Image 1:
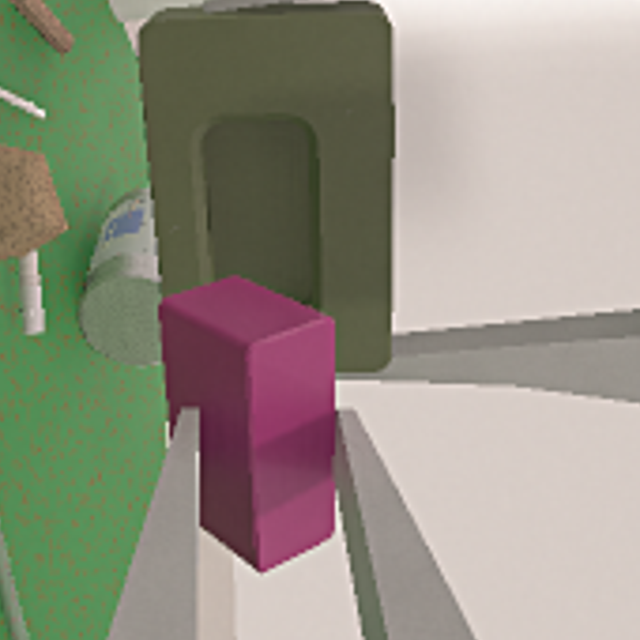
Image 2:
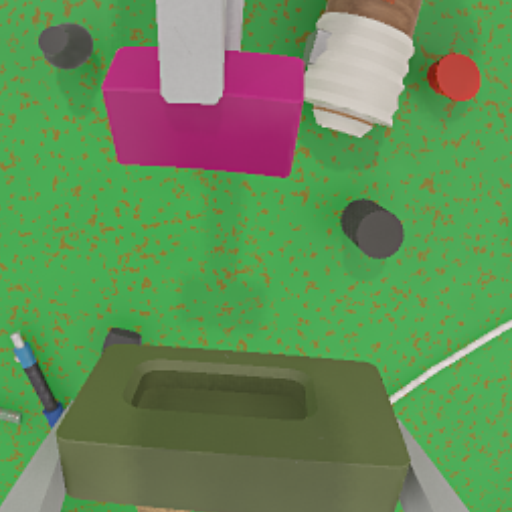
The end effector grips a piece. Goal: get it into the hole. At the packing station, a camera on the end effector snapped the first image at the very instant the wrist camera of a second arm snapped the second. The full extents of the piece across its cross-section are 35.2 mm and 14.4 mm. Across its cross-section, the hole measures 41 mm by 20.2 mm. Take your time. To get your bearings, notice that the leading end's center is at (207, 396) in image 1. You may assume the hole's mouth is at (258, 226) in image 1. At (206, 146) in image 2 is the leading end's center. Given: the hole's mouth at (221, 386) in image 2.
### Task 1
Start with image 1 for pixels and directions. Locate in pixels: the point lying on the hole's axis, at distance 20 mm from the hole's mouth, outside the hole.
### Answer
(251, 267)
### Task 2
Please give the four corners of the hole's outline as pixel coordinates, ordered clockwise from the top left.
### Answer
(198, 126), (307, 123), (312, 319), (213, 321)
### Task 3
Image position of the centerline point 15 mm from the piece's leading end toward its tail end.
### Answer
(270, 435)
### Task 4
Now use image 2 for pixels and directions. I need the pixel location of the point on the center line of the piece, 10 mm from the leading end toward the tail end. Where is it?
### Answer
(205, 111)
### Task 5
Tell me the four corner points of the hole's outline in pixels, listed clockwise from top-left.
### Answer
(145, 361), (304, 373), (310, 416), (127, 402)
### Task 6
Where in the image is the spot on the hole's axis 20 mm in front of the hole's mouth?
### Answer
(224, 308)
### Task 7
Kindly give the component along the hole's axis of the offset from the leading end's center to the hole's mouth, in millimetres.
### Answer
54.8 mm
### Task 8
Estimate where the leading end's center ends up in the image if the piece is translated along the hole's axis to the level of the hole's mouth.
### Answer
(201, 375)
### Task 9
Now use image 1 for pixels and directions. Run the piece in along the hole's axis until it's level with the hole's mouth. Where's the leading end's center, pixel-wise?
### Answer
(235, 252)
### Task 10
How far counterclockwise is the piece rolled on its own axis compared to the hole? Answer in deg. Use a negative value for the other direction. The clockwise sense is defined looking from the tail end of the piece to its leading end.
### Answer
-1
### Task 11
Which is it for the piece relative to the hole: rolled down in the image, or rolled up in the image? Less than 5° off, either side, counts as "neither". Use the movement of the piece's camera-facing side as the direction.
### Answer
neither
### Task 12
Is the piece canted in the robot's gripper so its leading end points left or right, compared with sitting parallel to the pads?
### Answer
left
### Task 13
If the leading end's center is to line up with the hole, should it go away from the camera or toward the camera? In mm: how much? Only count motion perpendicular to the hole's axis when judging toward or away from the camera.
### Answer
toward, 6.2 mm
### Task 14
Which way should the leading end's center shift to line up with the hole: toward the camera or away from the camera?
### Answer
toward
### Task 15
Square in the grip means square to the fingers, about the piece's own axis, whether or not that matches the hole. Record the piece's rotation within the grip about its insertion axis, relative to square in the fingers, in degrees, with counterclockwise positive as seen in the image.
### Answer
+5°
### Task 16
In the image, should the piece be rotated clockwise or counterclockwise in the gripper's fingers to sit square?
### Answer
clockwise
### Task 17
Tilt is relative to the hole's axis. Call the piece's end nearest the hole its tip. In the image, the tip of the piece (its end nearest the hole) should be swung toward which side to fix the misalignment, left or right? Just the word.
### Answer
right
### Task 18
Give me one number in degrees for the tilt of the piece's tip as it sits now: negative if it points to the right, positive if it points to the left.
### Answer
+39°
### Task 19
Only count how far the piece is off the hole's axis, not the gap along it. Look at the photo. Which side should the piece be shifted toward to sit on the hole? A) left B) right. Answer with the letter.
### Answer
B
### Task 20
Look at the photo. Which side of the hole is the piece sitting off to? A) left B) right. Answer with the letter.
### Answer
A
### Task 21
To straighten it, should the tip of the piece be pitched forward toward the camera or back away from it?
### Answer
The tip should be pitched forward toward the camera.
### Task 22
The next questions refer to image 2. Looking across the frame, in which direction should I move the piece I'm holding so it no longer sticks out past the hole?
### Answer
To the right.
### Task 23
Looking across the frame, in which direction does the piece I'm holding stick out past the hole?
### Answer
To the left.
